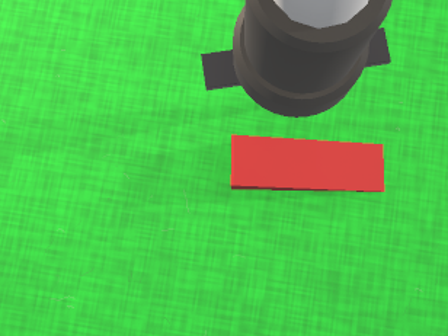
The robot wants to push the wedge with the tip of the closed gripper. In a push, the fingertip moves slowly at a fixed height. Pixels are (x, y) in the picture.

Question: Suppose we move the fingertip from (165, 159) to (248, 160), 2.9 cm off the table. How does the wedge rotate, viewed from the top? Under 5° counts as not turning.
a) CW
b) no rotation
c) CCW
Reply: b
